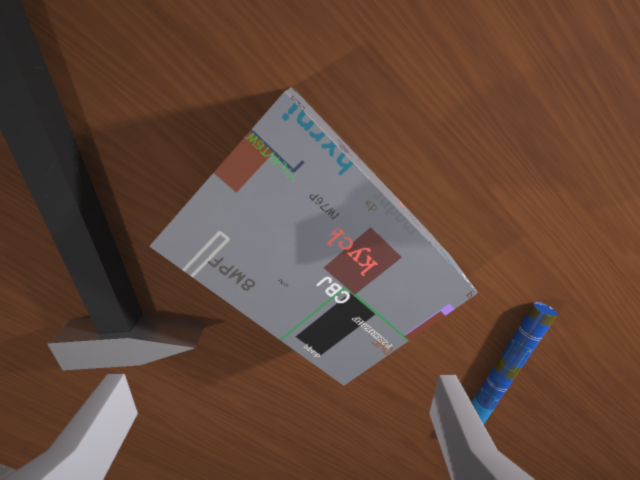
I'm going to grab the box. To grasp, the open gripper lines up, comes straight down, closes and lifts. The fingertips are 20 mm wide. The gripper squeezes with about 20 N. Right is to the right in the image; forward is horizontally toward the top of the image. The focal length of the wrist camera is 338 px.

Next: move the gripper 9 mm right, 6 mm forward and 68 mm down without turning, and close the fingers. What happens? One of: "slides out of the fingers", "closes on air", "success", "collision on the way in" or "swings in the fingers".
closes on air
